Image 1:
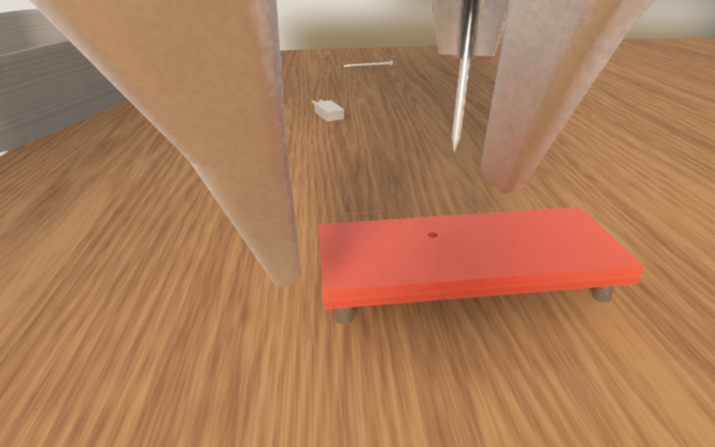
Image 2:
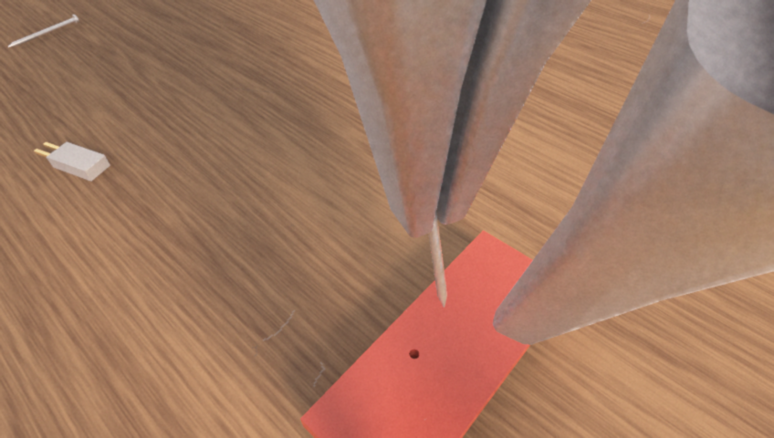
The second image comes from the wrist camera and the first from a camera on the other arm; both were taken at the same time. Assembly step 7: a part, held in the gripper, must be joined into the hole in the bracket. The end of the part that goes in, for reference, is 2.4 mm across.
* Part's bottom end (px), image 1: [454, 151]
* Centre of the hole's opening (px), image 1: [432, 235]
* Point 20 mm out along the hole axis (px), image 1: [437, 174]
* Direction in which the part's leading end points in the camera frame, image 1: [-0.09, 0.98, 0.15]
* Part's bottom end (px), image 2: [443, 306]
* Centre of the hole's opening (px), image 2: [414, 354]
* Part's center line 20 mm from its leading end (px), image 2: [434, 237]
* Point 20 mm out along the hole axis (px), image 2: [417, 319]
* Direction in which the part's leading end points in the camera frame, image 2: [0.17, 0.86, 0.48]
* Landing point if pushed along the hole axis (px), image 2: [434, 359]
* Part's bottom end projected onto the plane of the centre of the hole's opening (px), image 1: [446, 243]
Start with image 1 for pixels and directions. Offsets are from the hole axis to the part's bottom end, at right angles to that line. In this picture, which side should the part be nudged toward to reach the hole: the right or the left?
It should be nudged toward the left.
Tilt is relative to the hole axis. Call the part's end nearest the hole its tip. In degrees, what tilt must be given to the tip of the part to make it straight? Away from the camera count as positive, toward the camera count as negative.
+22°
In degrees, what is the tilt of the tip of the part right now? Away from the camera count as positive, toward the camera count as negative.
-22°
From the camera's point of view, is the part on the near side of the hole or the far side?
The near side.
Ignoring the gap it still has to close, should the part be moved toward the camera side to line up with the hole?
No
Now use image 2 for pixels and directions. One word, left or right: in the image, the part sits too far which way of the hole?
right
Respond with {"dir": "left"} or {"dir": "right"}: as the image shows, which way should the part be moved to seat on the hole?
{"dir": "left"}
